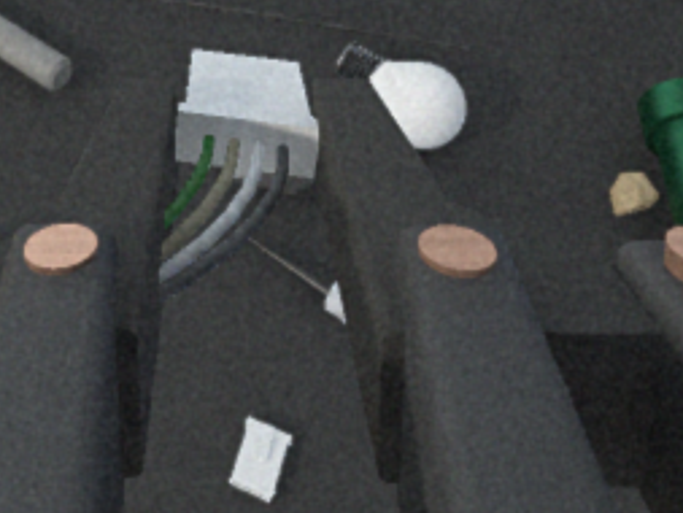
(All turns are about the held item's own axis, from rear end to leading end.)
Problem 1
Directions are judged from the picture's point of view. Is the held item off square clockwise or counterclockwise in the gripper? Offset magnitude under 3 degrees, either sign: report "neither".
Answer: clockwise
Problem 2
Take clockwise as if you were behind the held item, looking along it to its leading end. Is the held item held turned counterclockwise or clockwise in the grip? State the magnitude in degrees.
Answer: 8 degrees clockwise
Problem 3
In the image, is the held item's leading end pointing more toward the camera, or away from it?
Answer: away
